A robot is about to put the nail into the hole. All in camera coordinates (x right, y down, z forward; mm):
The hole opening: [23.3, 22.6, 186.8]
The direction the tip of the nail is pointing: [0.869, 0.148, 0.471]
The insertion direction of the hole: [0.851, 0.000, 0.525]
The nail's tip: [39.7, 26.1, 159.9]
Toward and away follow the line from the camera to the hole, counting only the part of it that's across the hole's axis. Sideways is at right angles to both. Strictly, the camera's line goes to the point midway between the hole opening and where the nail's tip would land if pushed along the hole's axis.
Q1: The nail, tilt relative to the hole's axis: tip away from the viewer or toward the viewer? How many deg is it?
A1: 2 degrees toward

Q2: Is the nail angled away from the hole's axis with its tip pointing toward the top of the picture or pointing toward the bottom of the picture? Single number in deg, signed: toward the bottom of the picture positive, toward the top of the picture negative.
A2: +9

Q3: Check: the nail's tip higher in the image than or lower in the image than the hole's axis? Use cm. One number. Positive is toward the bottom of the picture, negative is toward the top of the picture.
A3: +0.9

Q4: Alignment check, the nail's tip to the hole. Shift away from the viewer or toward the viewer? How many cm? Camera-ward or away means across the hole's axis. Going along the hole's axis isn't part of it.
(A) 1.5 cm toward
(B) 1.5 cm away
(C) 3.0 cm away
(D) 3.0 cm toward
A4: C
